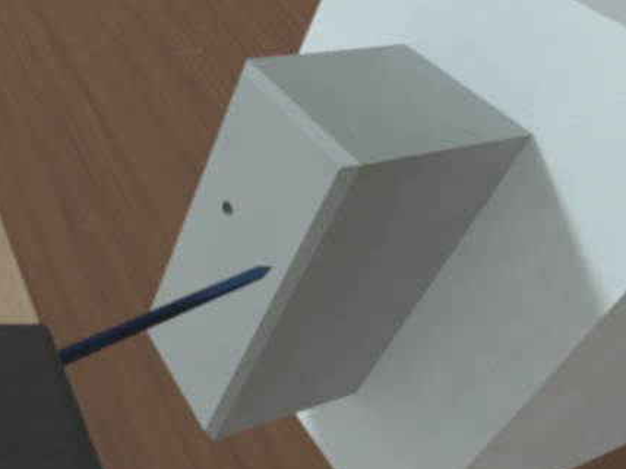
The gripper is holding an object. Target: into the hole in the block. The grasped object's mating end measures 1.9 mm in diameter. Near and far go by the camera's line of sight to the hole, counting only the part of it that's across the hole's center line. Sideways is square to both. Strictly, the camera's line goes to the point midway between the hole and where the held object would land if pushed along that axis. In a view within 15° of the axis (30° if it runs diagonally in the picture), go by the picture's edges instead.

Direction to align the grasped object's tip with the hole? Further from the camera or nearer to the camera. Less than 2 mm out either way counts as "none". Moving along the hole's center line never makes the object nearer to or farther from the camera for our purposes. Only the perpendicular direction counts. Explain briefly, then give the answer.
Tip at [271, 267], hole at [227, 208]
Gap along the axis ≈ 9.2 mm
Pushed straight in, it lands at [319, 256]
Its miss has a component of 73.6 px nearer to the camera
Scale that way ≈ 3.92 px/mm
Offset = 73.6 / 3.92 = 18.8 mm
Final answer: further
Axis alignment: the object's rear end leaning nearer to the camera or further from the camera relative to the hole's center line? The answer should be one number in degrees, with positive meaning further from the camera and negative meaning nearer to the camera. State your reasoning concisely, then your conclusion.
Tip at [271, 267]
30 mm back along its center line: [116, 334]
If it were straight, that would be at [90, 309]
The difference has a component of 16.3 px nearer to the camera
At about 3.38 px/mm, that's 16.3 / 3.38 = 4.8 mm
Its rear end leans asin(4.8 / 30) = 9° that way, so its tip points further from the camera
Final answer: -9
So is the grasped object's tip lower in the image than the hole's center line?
yes
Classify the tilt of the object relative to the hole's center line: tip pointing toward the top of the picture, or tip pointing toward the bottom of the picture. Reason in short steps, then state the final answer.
Tip at [271, 267]
30 mm back along its center line: [116, 334]
If it were straight, that would be at [90, 309]
The difference has a component of 26.6 px toward the bottom of the picture
At about 8.46 px/mm, that's 26.6 / 8.46 = 3.1 mm
Its rear end leans asin(3.1 / 30) = 6° that way, so its tip points toward the top of the picture
Final answer: up
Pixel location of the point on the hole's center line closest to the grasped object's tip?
[184, 216]
